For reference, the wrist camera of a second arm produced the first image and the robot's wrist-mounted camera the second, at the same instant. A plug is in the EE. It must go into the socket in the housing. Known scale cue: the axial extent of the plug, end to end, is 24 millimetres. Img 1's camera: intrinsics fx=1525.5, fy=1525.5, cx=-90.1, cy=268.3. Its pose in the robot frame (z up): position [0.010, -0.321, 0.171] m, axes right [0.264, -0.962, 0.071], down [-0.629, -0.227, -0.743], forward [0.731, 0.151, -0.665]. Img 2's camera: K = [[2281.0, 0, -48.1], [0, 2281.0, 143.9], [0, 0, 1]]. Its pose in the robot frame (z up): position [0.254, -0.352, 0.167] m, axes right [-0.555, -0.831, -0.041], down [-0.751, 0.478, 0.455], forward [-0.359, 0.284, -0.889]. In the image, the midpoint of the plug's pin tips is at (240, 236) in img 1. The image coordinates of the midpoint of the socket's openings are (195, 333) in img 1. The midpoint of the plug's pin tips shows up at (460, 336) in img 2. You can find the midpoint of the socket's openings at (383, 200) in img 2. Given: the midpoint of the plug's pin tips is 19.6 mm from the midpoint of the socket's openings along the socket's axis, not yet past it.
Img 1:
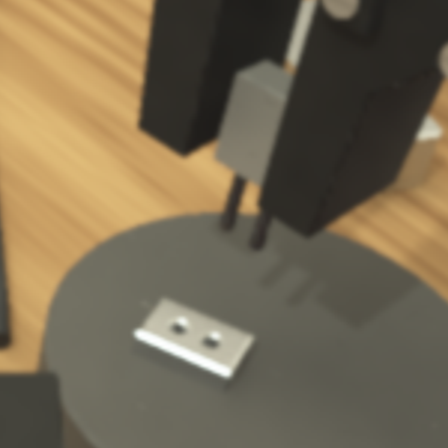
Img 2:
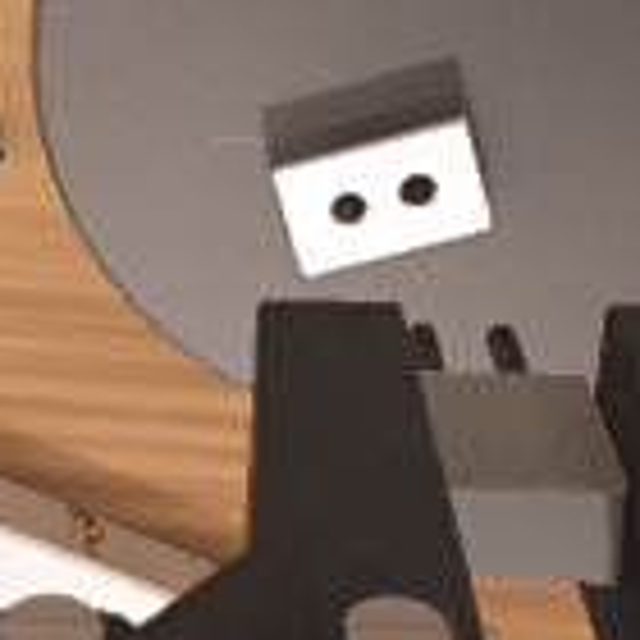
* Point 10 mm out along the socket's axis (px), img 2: (402, 270)
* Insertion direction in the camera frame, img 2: [0.04, -0.46, 0.89]
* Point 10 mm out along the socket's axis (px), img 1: (209, 282)
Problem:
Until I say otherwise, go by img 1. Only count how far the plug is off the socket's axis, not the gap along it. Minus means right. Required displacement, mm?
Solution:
2.5 mm
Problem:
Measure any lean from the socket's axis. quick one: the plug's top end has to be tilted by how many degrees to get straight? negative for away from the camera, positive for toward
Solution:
+5°
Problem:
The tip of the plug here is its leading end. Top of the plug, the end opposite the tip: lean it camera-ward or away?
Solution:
Camera-ward
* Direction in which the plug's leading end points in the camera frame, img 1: [-0.11, 0.79, 0.60]
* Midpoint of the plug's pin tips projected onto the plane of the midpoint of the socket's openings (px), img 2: (418, 191)
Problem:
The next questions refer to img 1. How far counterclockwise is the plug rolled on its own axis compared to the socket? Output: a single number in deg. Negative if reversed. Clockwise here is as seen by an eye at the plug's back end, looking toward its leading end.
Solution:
-17
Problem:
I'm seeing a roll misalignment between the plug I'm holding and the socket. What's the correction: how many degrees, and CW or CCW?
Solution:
17° CCW
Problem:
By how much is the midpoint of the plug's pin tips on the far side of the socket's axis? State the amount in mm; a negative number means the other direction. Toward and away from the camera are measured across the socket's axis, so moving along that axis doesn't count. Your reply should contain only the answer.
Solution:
-0.5
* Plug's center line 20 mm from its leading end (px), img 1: (279, 110)
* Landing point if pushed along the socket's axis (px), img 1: (211, 340)
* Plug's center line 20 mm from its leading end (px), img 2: (509, 499)
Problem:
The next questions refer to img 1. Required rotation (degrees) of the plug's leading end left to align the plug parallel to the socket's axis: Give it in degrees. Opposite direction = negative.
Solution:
-1
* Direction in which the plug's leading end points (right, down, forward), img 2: [0.07, -0.38, 0.92]
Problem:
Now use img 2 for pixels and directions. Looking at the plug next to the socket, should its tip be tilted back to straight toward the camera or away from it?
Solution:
Its tip should be tilted back toward the camera.
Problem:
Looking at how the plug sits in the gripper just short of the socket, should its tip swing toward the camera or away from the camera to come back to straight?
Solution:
Its tip should swing 5° toward the camera.
